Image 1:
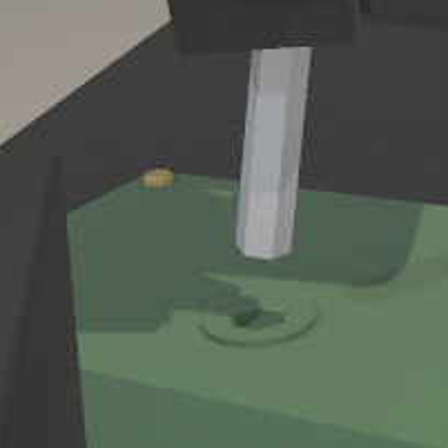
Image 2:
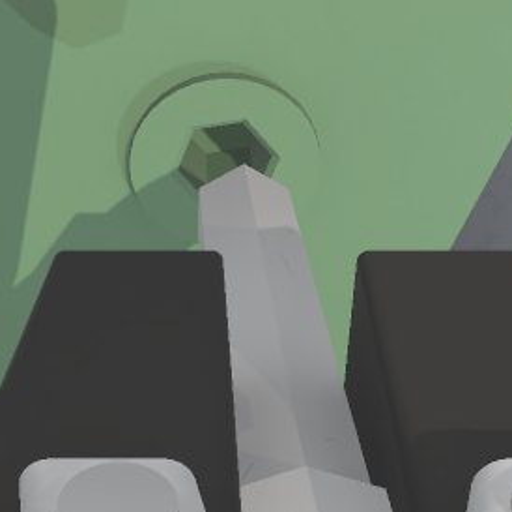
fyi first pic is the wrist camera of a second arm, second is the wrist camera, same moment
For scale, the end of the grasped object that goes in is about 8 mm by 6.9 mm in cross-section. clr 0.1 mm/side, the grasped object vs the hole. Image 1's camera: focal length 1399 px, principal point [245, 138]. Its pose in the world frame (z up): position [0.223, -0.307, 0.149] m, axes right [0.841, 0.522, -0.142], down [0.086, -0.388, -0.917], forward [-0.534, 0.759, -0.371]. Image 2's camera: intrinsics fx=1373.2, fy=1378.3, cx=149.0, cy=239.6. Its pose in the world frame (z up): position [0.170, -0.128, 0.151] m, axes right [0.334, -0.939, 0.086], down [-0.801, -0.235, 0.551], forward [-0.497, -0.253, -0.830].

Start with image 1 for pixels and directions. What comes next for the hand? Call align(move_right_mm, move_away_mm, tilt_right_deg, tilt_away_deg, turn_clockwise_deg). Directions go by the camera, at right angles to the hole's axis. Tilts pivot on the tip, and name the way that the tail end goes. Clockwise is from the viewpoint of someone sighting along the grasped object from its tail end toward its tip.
align(-1.5, 1.5, -9, 4, 20)
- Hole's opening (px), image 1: [257, 316]
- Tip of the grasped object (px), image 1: [262, 250]
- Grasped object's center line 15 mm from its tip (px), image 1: [271, 151]
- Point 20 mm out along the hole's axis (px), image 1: [246, 186]
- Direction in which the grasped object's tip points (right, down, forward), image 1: [-0.08, 0.94, 0.34]
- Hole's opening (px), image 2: [224, 165]
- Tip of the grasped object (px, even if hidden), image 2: [242, 210]
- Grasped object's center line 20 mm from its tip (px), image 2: [261, 317]
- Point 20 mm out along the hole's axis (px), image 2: [232, 295]
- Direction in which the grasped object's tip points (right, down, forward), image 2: [0.00, -0.37, 0.93]
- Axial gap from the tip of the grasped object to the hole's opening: 10.7 mm
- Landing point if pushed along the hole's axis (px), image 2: [237, 147]
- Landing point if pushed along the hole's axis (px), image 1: [268, 319]
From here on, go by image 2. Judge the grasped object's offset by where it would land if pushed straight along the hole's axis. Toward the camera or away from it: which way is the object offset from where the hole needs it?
Toward
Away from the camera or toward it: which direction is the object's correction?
Away from the camera.
